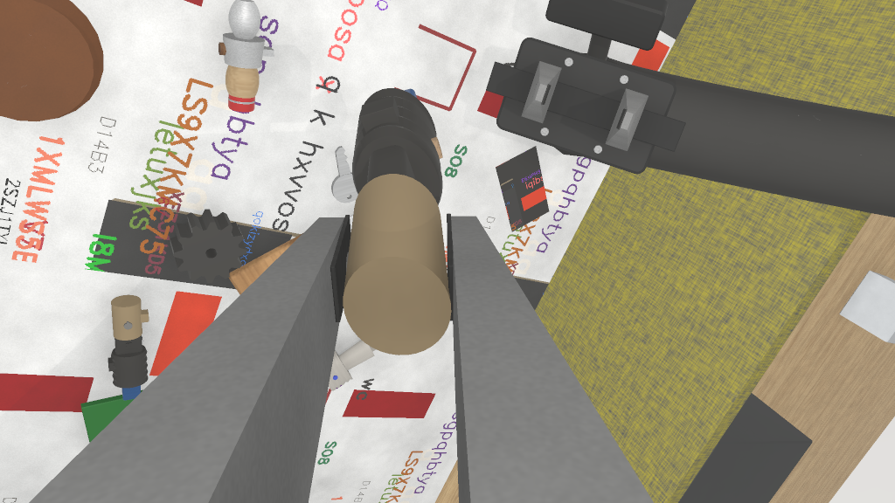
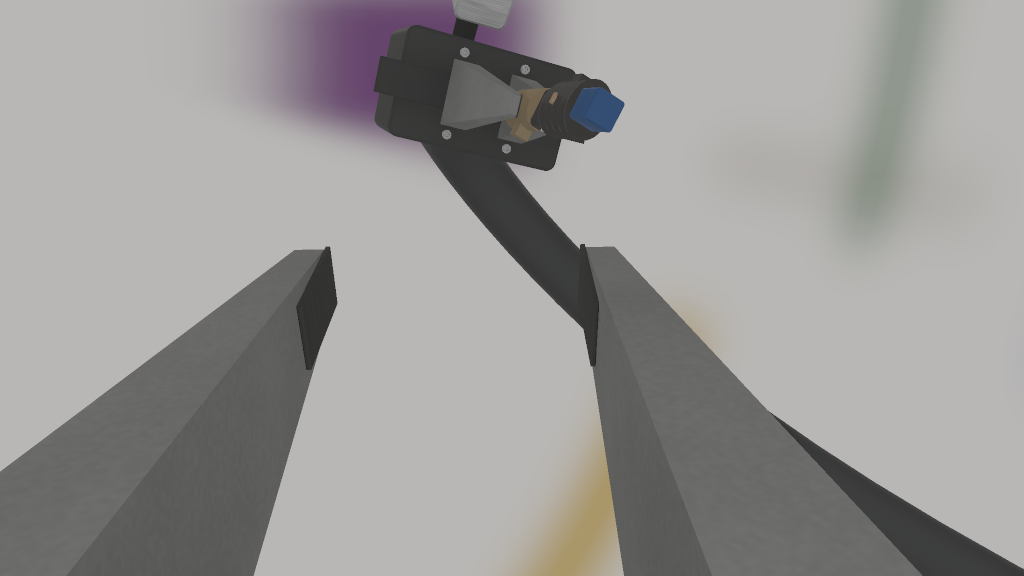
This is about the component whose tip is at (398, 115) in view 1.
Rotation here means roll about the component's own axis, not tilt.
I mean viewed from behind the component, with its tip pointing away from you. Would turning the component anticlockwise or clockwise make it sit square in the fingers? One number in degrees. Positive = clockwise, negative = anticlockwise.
16
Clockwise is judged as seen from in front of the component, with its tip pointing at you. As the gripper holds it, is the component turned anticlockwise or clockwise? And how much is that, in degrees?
clockwise, 16°
